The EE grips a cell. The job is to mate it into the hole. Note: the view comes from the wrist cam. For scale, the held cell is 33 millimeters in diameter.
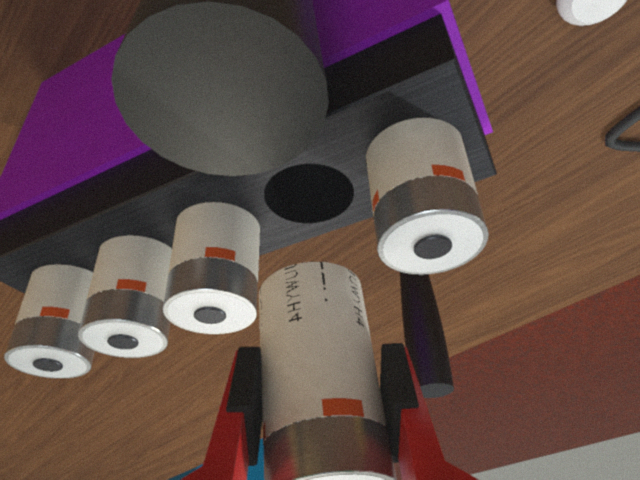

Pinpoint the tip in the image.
(310,292)
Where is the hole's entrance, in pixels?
(309,195)
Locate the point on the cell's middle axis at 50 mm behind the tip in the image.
(326,449)
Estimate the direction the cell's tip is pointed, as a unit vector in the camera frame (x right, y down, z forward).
[-0.09, -0.76, 0.64]
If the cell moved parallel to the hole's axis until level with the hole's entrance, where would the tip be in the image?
(307,193)
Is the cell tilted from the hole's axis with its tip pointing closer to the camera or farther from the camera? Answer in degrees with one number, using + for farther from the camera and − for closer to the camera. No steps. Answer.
4
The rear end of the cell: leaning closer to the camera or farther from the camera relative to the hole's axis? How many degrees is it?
Closer, 4°
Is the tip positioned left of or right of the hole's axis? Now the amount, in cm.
Left, 0.07 cm
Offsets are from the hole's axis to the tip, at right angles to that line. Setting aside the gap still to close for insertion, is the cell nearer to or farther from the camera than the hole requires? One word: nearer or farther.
nearer
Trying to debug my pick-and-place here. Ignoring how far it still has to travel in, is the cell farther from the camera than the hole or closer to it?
Closer
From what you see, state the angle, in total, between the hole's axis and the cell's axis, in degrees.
6°
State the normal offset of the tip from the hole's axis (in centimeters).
0.13 cm
